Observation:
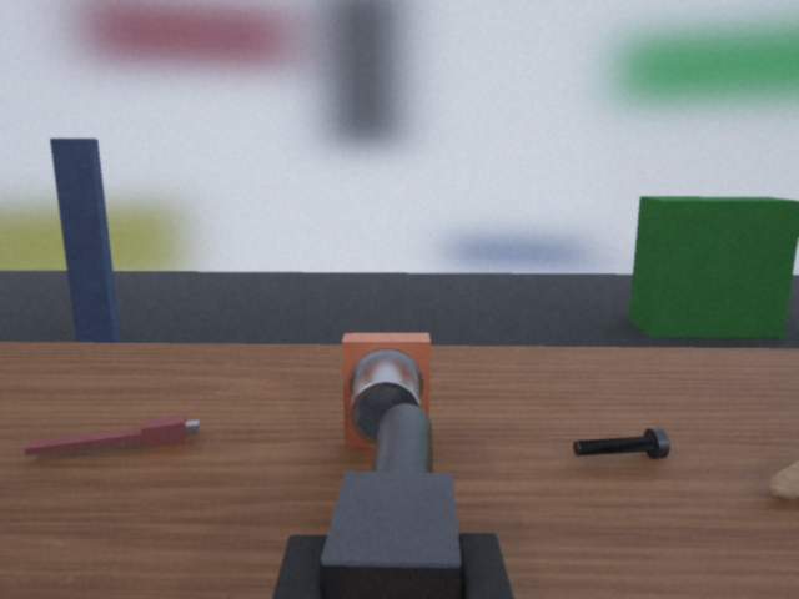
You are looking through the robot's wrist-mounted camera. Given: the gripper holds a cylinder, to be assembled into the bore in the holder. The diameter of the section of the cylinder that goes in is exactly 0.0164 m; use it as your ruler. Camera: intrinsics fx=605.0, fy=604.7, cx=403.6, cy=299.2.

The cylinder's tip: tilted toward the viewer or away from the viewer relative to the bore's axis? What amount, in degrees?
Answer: 3° away

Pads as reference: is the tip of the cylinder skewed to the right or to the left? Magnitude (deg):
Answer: 3° right

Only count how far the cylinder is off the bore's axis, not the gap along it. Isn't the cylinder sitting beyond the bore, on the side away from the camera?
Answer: No

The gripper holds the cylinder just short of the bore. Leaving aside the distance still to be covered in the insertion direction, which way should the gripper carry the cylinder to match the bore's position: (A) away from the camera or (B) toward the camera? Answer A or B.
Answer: A

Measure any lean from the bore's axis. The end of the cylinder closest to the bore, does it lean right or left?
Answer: It leans right.

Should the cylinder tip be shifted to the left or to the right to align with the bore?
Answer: left

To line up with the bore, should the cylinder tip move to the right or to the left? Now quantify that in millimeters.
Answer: 6.4 mm left
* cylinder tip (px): (405, 428)
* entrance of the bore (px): (385, 414)
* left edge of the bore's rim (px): (356, 415)
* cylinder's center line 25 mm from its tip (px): (402, 465)
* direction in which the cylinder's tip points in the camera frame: [0.03, -0.19, 0.98]
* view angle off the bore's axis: 24°
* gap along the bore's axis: 16.1 mm
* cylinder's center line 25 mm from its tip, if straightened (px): (407, 470)
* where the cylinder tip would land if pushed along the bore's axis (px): (404, 407)
